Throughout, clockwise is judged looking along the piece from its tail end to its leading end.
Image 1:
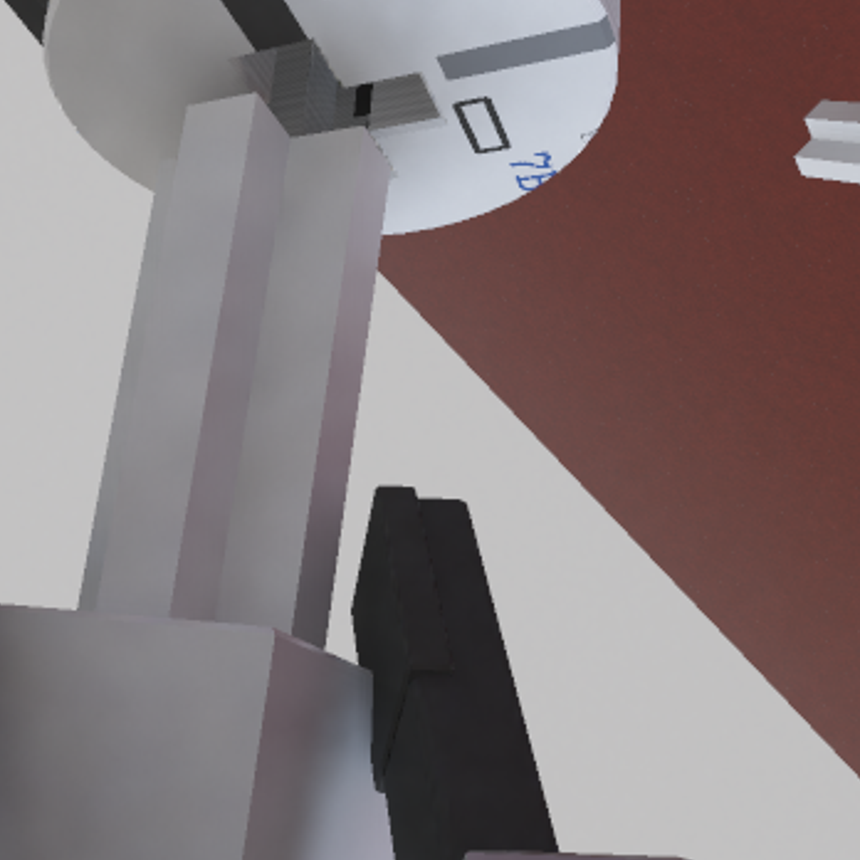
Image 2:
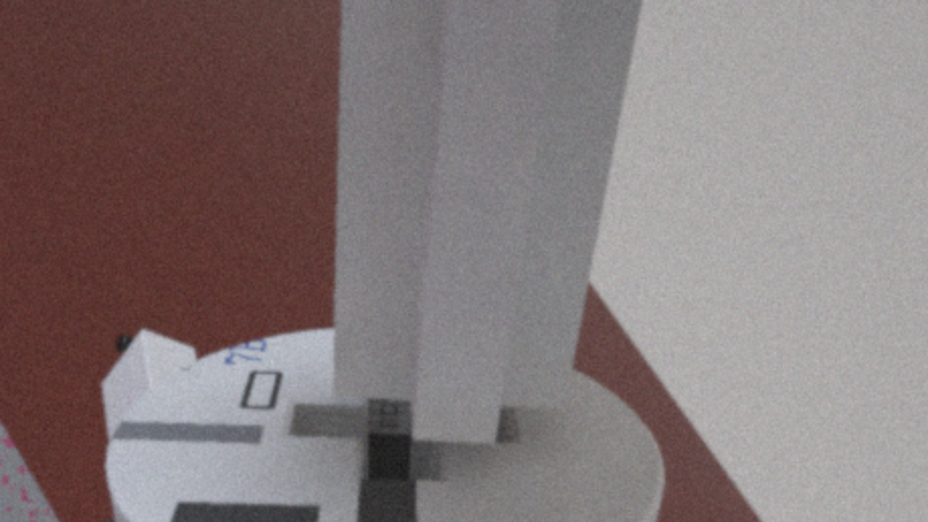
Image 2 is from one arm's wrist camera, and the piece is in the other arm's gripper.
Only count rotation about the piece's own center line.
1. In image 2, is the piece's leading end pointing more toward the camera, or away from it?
away

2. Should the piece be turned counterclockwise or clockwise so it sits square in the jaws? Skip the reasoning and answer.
clockwise
